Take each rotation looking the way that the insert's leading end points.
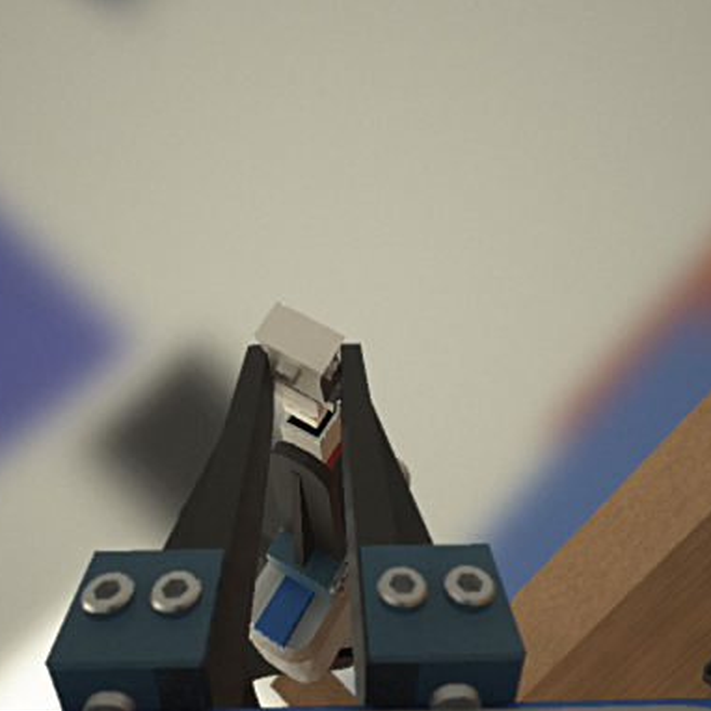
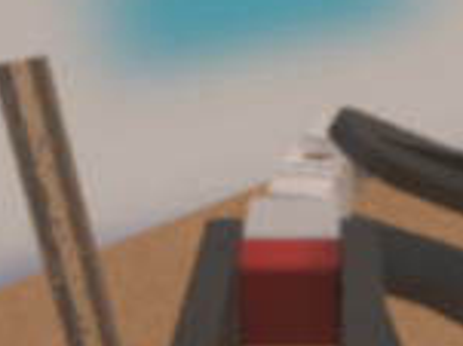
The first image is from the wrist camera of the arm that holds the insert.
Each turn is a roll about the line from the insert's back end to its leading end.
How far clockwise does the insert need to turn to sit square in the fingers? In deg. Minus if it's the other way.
-31
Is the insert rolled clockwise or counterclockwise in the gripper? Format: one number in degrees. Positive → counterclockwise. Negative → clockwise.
-31
